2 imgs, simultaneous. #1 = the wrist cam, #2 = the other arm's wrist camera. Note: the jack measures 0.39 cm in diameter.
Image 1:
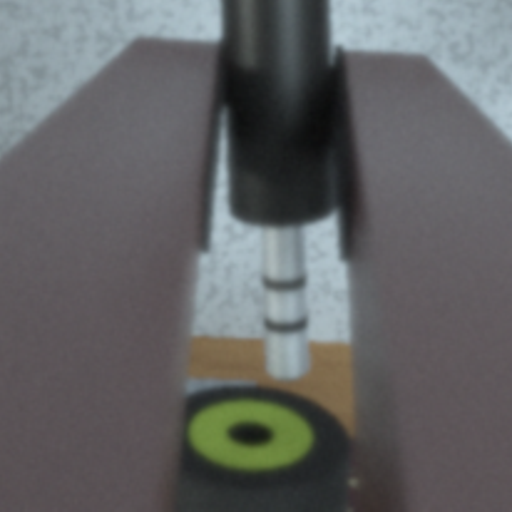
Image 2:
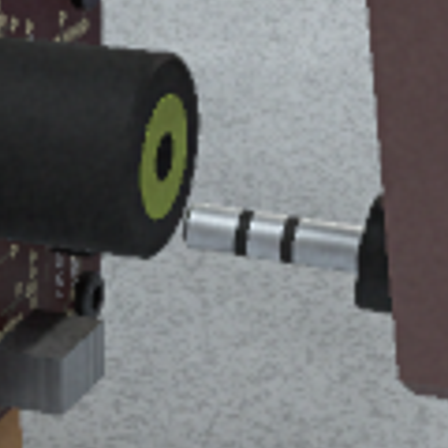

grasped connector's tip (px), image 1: [287, 373]
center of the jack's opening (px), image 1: [250, 434]
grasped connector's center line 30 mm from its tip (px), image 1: [275, 12]
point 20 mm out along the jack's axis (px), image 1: [264, 196]
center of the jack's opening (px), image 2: [163, 157]
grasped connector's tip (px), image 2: [186, 224]
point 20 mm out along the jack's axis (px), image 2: [419, 187]
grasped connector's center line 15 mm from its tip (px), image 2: [382, 254]
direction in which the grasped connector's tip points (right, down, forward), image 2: [-0.91, -0.19, 0.36]
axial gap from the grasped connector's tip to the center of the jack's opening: 3.1 mm
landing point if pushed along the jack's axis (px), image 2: [149, 219]
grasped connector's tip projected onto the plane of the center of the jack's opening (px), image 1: [285, 408]
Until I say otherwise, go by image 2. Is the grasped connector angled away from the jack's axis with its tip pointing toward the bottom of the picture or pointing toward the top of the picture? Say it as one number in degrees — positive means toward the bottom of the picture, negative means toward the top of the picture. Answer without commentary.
-1.1
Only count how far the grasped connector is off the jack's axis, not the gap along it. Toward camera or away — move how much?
1.2 mm away from the camera.
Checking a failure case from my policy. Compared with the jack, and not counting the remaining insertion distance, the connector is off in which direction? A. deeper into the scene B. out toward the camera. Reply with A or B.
B
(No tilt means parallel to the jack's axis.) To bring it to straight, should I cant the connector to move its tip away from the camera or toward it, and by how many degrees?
Tip away from the camera, 5.9°
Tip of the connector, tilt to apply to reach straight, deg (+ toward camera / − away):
-5.9°
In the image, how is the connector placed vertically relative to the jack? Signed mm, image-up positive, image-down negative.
-4.8 mm
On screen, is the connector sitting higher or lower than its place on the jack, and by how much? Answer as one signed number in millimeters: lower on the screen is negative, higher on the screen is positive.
-4.8 mm
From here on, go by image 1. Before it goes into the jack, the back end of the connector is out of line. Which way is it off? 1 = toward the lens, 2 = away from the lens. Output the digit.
2
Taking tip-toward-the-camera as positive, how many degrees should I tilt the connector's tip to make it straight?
-2.9 degrees
